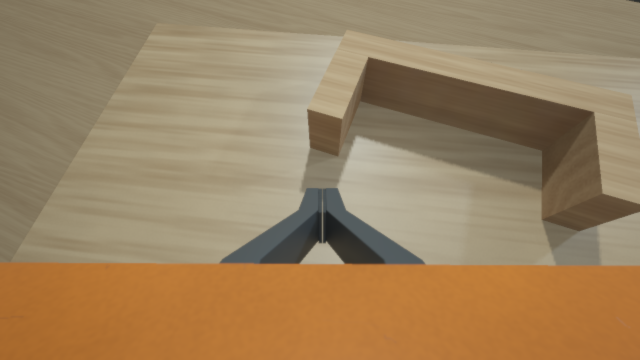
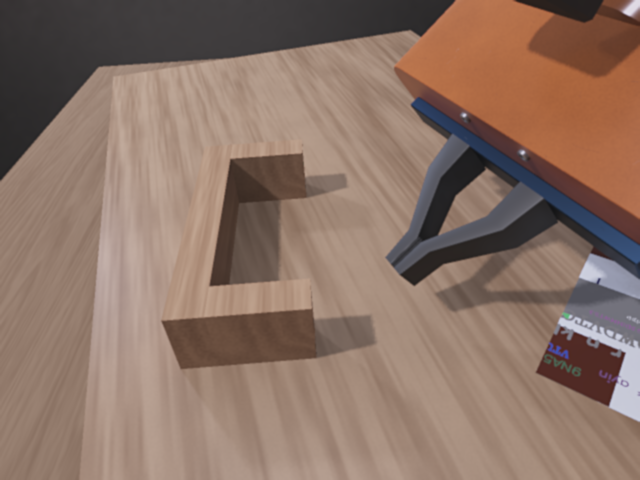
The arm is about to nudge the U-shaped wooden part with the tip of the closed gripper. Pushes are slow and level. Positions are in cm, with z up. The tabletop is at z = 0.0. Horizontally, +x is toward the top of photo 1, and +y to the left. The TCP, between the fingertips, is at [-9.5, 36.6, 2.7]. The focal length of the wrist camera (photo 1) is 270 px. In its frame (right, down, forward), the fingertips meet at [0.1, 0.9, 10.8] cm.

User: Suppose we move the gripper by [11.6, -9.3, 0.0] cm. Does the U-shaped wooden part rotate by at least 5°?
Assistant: Yes.

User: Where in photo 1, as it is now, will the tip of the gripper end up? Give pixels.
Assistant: [479, 19]

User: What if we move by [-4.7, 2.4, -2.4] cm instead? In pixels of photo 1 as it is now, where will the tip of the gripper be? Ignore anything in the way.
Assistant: [264, 333]

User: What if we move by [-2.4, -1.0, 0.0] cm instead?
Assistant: [350, 266]

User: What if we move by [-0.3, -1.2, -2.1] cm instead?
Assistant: [347, 225]

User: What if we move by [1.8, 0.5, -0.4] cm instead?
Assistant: [309, 168]
